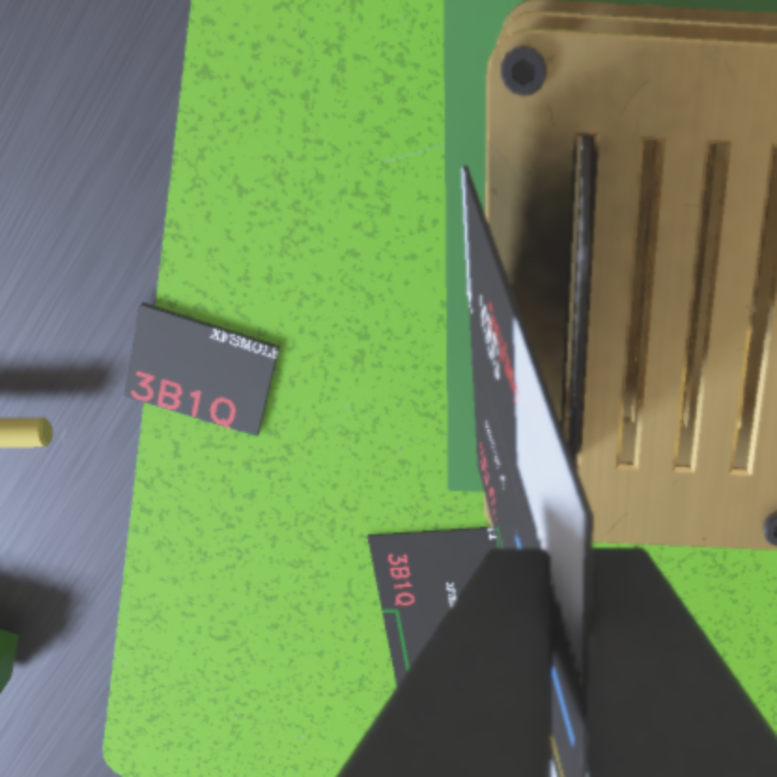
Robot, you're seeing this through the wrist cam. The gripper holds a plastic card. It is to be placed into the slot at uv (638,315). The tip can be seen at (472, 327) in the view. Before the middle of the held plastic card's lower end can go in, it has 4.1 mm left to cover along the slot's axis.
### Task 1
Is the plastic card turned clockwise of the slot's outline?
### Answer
No.
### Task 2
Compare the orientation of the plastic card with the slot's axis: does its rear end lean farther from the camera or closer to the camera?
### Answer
Farther
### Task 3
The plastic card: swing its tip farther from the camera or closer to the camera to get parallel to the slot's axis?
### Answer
Farther
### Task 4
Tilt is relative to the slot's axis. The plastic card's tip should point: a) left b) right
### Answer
b
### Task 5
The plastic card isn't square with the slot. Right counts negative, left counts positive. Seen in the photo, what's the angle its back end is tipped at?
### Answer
-13°
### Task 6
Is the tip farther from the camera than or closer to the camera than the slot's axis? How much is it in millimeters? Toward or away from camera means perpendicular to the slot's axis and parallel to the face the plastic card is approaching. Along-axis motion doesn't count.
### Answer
2.5 mm farther
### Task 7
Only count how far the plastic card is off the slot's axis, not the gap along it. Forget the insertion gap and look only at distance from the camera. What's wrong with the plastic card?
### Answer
Too far from the camera.
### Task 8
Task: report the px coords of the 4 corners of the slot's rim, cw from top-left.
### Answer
(643, 140), (660, 141), (634, 466), (619, 465)
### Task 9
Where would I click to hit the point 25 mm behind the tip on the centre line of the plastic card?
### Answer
(497, 411)
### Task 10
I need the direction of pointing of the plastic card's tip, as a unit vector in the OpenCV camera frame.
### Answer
[-0.22, -0.63, 0.75]
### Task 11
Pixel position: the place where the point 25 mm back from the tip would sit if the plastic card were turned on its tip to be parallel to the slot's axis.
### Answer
(458, 390)
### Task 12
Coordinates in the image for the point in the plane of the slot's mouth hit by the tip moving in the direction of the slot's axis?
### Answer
(474, 318)
